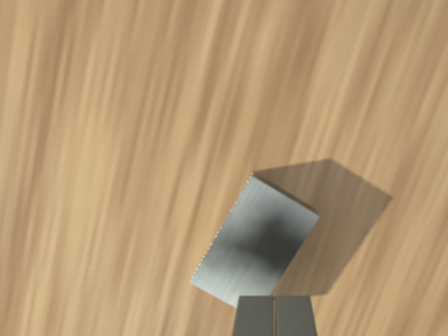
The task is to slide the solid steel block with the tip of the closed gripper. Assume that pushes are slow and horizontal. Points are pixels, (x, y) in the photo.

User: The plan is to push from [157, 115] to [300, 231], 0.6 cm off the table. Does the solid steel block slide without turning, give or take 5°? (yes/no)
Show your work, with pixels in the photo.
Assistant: In the photo, it goes mostly right.
The center of mass is at [254, 244].
The push's line passes above the center of mass.
Pushing right, above the center of mass, turns it clockwise.
Answer: no
